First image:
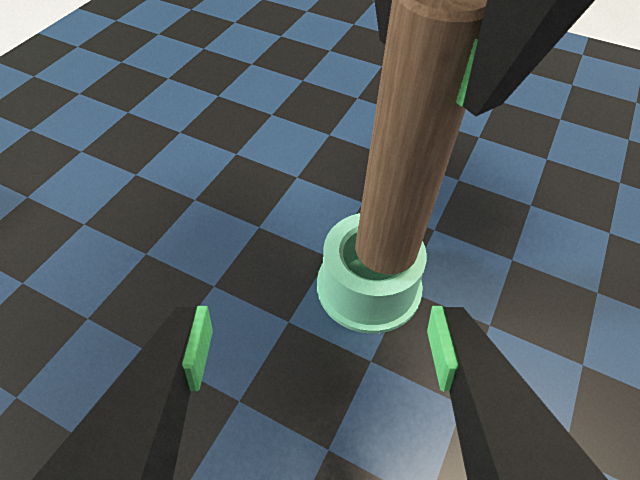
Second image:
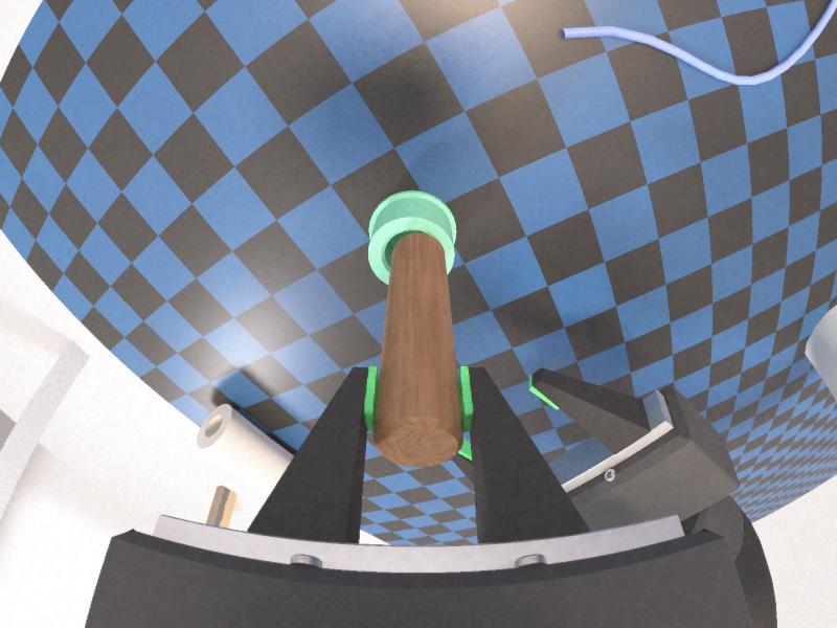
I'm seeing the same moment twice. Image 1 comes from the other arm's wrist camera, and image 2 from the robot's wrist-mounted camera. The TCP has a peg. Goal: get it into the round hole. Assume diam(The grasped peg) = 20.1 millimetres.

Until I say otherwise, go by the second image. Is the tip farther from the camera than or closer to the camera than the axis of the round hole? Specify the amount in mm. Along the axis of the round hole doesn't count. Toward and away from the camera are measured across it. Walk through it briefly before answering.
The second image: tip at (418, 254), round hole at (411, 256)
The first image: tip at (386, 250), round hole at (374, 251)
Let g be the gap along the axis, d the offset away from the second image's camera, and s the offset to the right in the second image
s ≈ 2.8 mm
In the second image it looks -0.7 mm out along the axis: 0.52 g + 0.86 d - 0.01 s = -0.7
In the first image it looks 0.9 mm out along the axis: 0.59 g - 0.54 d - 0.6 s = 0.9
Solving: g = 2.4 mm, d = -2.2 mm
Final answer: 2.2 mm closer

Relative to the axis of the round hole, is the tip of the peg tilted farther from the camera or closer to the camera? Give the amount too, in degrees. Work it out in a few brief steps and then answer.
If it were straight, the peg would be seen about 31° from end-on
It's seen about 30° from end-on
Its tail end leans 31 - 30 = 1° closer to the camera, so its tip points farther from the camera
Final answer: 1° farther

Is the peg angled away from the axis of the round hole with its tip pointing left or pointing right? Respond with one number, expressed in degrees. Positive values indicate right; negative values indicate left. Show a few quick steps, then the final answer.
Tip at (418, 254)
50 mm back along its center line: (418, 343)
If it were straight, that would be at (415, 346)
The difference has a component of 2.6 px right
At about 3.55 px/mm, that's 2.6 / 3.55 = 0.7 mm
Its tail end leans asin(0.7 / 50) = 1° that way, so its tip points left
Final answer: -1
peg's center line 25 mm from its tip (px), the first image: (398, 198)
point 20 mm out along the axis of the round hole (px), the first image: (381, 211)
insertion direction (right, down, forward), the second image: [0.02, -0.63, 0.77]
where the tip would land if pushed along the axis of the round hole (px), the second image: (418, 251)
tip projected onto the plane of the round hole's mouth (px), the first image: (385, 254)

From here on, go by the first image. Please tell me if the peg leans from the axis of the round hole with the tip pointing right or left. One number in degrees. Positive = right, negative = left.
-1

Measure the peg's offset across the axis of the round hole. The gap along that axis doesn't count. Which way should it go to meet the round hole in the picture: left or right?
Left
